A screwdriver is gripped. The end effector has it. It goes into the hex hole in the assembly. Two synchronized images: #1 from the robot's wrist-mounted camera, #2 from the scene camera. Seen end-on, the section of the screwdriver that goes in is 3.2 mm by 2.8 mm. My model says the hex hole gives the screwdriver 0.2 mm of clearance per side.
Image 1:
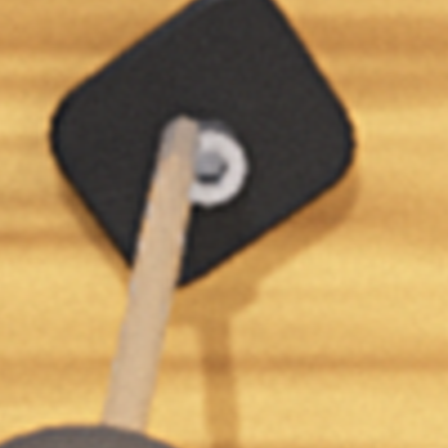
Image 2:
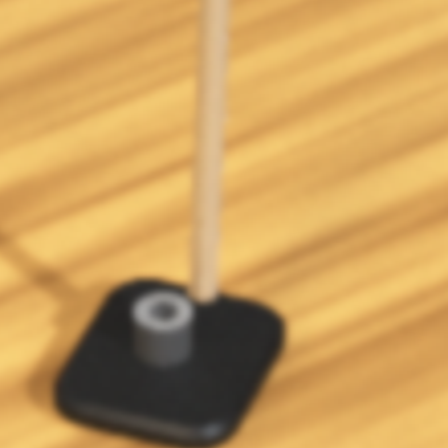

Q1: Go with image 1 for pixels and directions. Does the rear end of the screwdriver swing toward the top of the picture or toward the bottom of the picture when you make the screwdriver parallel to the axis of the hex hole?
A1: Up
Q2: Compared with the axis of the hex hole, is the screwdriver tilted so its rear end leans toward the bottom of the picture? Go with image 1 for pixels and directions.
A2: Yes
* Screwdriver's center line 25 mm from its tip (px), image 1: (160, 246)
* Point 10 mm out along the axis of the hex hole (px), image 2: (164, 236)
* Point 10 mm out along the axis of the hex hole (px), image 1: (214, 198)
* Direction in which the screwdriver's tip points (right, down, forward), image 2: [-0.07, 0.92, 0.38]
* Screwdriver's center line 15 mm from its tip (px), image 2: (207, 169)
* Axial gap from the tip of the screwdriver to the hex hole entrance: 3.5 mm
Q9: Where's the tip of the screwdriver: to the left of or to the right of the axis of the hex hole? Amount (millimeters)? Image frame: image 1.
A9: 2.4 mm left
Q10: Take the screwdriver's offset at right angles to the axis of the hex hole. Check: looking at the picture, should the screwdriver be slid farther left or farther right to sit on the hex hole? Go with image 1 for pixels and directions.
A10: Farther right
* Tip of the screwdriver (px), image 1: (183, 134)
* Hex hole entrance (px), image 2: (163, 311)
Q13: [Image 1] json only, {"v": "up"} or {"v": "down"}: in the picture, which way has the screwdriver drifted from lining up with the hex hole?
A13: {"v": "up"}
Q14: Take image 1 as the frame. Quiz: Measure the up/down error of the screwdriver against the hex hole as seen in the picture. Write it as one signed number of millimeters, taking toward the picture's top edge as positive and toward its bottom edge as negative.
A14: +3.7 mm
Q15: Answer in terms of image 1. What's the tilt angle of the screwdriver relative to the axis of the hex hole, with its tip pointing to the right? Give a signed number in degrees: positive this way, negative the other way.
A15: +6
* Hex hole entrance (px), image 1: (209, 168)
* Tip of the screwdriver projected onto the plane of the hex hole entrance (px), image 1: (182, 124)
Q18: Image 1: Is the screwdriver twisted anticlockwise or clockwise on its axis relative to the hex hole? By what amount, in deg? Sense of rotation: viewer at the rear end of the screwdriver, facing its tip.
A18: Unclear from this view: probably between 30° clockwise and 1° clockwise. A closer look or another angle would help.
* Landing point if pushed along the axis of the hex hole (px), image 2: (202, 321)
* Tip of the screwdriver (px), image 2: (202, 295)
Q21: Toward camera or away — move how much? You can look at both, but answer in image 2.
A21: 1.7 mm away from the camera.
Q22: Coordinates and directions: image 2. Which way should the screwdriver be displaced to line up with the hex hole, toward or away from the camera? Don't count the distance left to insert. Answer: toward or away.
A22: away
